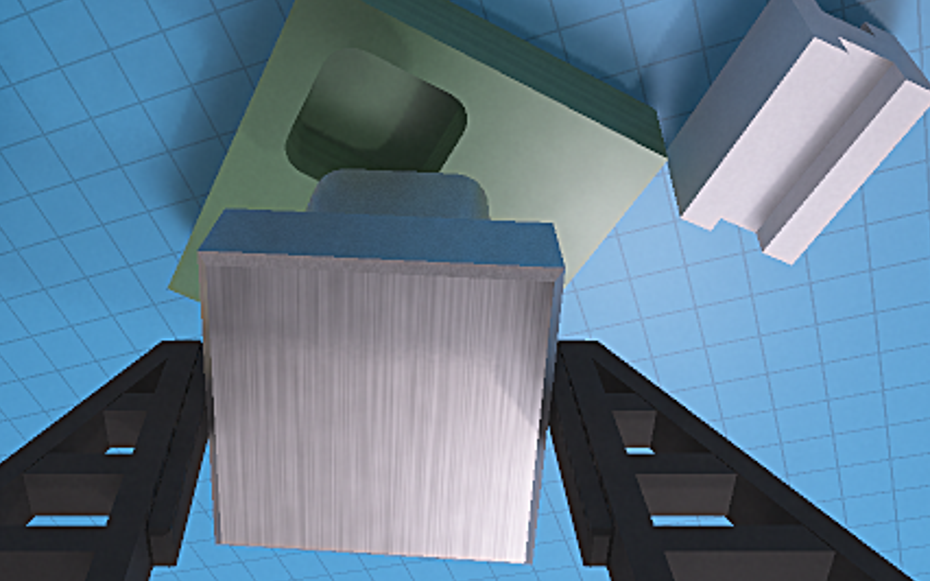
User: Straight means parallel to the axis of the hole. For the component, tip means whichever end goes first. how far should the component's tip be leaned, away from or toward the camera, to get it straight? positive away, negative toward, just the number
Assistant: -14°
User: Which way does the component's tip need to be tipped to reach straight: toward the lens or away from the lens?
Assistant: Toward the lens, by 14°.
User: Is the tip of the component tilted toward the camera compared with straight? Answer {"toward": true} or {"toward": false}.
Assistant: {"toward": false}
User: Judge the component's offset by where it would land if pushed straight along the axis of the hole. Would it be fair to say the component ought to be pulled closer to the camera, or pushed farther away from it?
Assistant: pulled
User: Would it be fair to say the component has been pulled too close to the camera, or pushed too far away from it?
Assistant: pushed
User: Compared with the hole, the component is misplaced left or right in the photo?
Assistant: Right
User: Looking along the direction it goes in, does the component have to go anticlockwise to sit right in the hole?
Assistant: No
